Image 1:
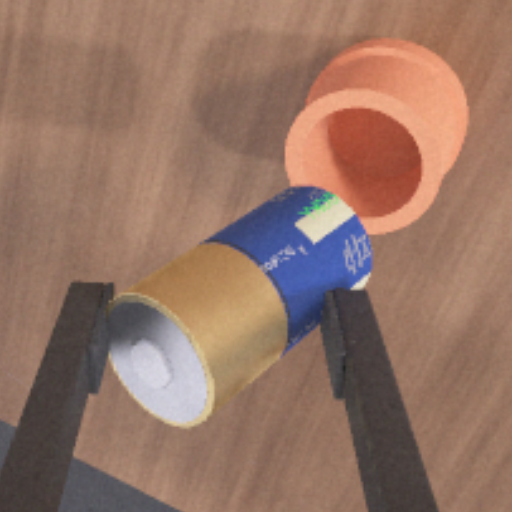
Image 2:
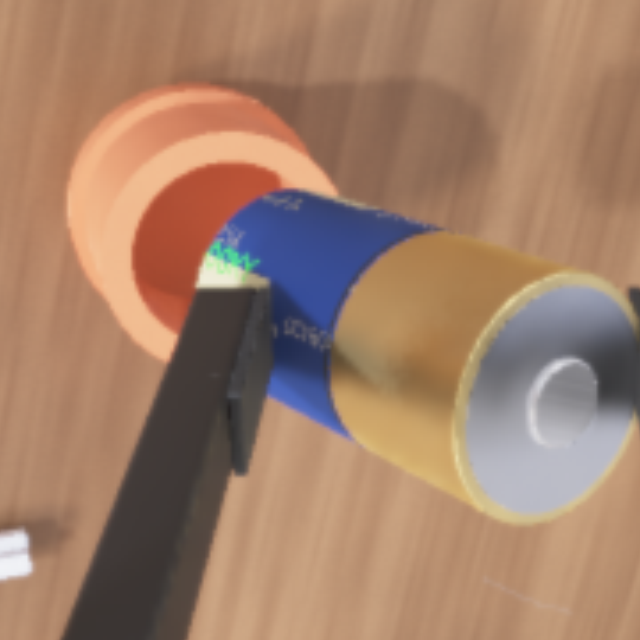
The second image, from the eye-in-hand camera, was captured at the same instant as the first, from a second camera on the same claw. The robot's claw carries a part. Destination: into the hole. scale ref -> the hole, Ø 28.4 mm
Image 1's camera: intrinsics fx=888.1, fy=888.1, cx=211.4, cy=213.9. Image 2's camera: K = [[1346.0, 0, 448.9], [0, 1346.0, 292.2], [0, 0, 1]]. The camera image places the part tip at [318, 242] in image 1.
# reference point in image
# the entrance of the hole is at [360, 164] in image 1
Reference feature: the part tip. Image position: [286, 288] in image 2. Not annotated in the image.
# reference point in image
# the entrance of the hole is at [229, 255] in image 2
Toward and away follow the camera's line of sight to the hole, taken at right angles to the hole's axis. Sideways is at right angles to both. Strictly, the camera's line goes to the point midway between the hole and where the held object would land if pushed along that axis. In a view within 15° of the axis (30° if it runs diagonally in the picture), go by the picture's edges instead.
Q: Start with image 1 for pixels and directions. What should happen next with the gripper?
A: Tilt the part's tail end 18° right and 8° toward the camera, pivoting on its tip. Shift the part 4.5 mm toward the camera. Then slide it straight in.

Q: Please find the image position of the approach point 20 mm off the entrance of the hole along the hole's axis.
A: [340, 202]

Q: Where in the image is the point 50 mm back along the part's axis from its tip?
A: [154, 362]

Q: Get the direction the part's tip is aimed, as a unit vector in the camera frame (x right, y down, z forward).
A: [0.64, -0.39, 0.66]

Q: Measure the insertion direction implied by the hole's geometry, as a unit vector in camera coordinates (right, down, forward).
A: [0.35, -0.46, 0.82]

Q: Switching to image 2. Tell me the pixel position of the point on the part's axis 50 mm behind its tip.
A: [557, 401]

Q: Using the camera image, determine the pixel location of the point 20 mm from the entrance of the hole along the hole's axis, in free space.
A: [257, 295]

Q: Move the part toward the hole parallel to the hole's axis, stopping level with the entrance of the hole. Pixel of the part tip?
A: [238, 227]

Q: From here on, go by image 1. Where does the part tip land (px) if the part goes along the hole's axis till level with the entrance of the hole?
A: [352, 179]
